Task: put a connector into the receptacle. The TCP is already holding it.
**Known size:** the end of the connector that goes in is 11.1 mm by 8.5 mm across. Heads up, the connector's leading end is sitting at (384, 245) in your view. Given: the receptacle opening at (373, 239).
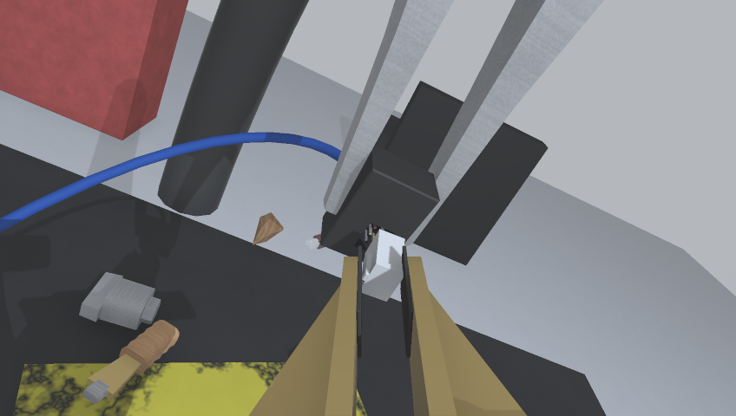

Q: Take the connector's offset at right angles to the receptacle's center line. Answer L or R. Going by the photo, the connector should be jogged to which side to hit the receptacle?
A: L
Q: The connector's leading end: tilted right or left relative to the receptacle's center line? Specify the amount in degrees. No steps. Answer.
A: Right, 6°
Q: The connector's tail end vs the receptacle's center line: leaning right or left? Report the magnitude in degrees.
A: Left, 6°
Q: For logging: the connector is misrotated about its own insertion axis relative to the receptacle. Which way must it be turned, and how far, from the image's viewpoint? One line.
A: clockwise 7 degrees
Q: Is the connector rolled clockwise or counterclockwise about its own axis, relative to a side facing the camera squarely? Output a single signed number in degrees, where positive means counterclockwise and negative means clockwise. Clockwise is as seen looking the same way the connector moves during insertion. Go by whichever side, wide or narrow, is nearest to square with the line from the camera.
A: -21
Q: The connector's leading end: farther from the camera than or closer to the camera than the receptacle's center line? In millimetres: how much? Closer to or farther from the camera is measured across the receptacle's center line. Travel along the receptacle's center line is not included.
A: Closer, 5.3 mm
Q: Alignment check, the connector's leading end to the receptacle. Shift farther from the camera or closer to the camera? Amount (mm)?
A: Farther, 5.3 mm
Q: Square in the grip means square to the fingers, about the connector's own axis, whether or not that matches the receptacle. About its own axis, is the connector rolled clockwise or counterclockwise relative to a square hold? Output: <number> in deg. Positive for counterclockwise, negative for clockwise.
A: -23
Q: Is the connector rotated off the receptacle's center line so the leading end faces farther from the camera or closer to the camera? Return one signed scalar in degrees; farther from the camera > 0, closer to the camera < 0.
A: +1
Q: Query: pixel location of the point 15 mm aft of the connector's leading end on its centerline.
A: (381, 280)
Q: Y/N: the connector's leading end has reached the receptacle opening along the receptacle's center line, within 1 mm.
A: No
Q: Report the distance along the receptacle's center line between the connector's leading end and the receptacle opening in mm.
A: 9.1 mm
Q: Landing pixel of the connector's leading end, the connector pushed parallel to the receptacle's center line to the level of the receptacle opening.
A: (383, 226)
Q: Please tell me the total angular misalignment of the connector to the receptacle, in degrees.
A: 6°
